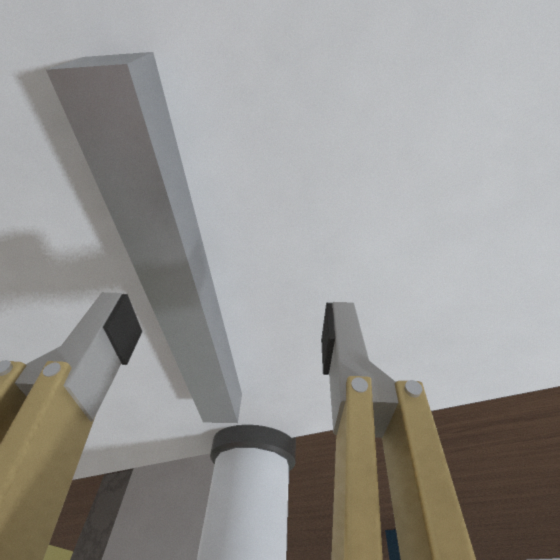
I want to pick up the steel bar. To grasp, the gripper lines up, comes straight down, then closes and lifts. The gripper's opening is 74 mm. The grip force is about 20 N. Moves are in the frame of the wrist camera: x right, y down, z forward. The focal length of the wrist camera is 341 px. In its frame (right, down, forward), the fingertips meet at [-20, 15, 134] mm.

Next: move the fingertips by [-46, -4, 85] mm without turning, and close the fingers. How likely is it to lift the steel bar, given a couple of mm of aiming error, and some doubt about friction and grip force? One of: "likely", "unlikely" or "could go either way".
could go either way

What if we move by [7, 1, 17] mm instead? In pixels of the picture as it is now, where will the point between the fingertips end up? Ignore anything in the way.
[249, 315]

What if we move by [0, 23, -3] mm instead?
[227, 378]
